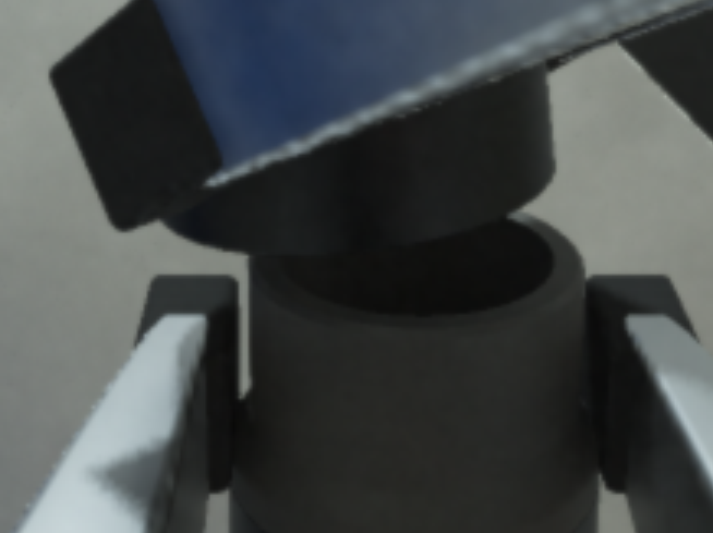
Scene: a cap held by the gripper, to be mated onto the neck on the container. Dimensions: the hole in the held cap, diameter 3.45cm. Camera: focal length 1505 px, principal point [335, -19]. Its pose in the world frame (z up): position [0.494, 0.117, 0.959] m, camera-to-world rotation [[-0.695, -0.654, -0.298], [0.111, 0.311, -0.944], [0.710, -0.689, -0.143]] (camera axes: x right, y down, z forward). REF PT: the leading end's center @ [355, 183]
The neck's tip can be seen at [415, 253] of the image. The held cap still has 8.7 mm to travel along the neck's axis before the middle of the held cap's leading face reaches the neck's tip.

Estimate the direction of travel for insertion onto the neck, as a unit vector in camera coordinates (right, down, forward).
[0.00, 0.97, 0.24]
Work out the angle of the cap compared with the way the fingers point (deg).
61.8
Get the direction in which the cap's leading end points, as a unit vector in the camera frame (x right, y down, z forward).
[0.11, 0.98, 0.18]
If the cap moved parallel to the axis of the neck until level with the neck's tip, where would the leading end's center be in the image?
[355, 265]
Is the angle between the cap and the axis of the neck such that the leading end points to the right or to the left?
right
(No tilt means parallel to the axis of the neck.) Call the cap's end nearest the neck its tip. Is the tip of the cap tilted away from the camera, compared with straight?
No
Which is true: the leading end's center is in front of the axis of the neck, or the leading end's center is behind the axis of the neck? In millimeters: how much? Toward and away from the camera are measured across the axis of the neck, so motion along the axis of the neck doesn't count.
3 mm in front
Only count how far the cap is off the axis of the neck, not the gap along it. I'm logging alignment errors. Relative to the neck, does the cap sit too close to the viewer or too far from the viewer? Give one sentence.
It sits too close to the viewer.
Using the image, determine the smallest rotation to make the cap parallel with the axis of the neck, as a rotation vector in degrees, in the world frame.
[-3, -6, 3]
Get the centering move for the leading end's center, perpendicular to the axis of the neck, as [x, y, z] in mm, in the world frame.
[-4.6, -2.1, 4.4]
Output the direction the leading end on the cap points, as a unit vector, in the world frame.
[-0.77, 0.15, -0.62]
